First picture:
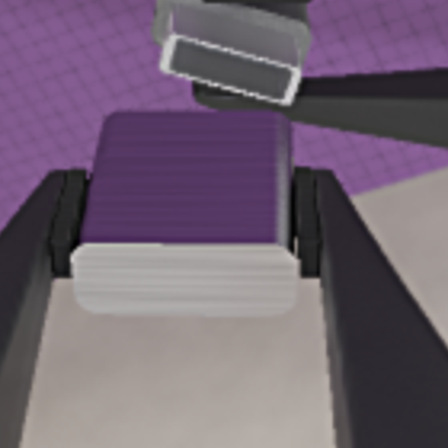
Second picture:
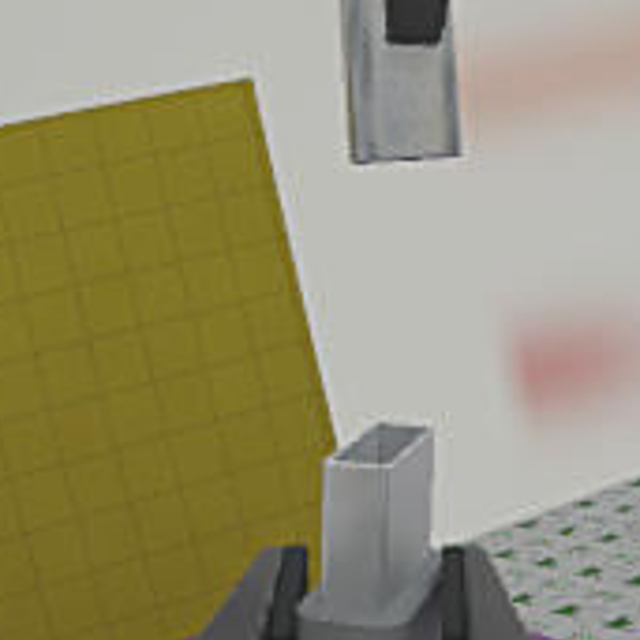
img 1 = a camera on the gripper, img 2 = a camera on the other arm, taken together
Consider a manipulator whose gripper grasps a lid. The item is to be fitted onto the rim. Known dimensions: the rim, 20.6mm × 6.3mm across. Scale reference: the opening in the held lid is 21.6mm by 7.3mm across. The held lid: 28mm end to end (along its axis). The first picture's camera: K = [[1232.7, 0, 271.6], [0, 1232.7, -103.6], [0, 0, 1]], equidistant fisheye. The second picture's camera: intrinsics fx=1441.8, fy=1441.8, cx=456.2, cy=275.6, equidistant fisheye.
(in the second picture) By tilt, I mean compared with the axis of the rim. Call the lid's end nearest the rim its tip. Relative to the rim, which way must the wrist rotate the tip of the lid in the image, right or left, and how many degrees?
Left, 6 degrees
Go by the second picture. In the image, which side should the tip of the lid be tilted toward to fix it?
Left
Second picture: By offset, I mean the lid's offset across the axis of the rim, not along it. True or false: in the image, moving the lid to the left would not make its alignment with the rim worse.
True
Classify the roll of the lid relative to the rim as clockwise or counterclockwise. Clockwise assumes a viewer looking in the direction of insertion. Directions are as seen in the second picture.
counterclockwise
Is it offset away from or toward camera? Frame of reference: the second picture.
Away
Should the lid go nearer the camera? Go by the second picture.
Yes
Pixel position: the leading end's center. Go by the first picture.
x=197, y=143
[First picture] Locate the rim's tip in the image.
x=230, y=70
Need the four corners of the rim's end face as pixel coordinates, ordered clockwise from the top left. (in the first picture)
x=169, y=32, x=302, y=69, x=290, y=106, x=158, y=70
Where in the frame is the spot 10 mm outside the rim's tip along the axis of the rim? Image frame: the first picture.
x=230, y=97
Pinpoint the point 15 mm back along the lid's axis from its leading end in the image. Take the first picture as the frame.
x=190, y=210
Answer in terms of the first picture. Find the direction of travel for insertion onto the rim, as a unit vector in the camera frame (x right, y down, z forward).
[-0.02, -0.25, 0.97]
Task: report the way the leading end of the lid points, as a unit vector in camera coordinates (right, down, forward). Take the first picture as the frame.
[0.00, -0.35, 0.94]
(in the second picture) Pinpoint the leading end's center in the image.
x=402, y=160
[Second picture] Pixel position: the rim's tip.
x=382, y=442
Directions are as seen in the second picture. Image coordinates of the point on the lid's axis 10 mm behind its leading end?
x=395, y=58
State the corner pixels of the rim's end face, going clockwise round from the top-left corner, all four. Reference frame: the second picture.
x=320, y=463, x=378, y=420, x=437, y=425, x=387, y=469
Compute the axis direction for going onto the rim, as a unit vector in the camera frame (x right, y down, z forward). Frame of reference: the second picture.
[-0.04, 0.99, 0.10]
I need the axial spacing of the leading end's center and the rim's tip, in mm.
27.4
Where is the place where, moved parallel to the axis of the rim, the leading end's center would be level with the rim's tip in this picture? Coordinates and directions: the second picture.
x=393, y=434
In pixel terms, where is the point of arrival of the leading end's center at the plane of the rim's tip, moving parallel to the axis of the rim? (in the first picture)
x=203, y=62
